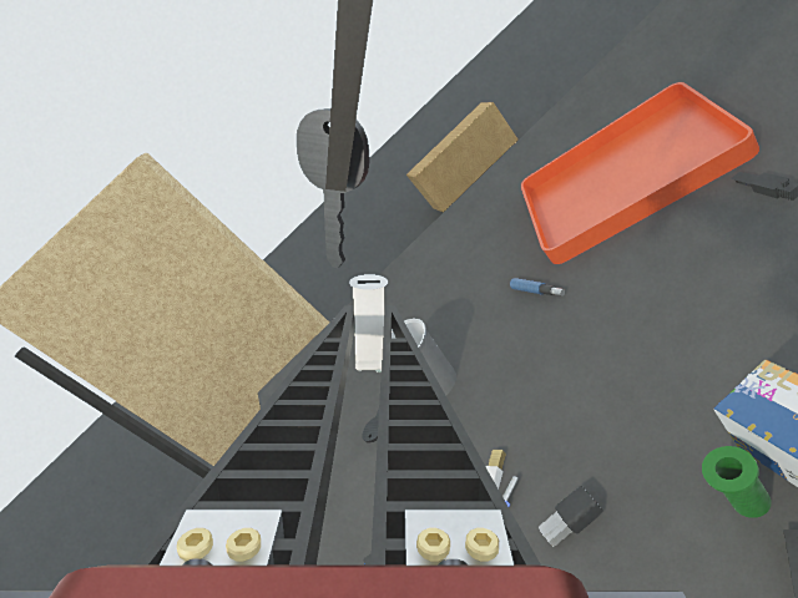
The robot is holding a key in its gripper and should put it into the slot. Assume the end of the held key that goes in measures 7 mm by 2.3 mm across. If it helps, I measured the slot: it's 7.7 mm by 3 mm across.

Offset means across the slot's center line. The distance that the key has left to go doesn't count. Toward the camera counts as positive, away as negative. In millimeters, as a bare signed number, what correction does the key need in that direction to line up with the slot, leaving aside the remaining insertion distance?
13.8
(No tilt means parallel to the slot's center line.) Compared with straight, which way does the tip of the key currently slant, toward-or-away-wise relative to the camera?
Away from the camera
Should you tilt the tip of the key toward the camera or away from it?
toward
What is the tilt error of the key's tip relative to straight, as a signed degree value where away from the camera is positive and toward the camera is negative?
+5°
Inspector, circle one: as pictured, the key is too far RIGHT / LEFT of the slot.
Left
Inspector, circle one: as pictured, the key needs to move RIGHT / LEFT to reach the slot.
Right
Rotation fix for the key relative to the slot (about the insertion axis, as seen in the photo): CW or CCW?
CCW
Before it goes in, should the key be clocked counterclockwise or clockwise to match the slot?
counterclockwise
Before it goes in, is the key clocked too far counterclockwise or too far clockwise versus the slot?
clockwise
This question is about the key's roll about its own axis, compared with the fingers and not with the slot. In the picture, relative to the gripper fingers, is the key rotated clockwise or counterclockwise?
It's rotated clockwise.
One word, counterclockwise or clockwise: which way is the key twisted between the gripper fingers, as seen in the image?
clockwise
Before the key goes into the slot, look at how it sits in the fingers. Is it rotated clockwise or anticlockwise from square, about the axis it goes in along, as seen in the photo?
It's rotated clockwise from square.
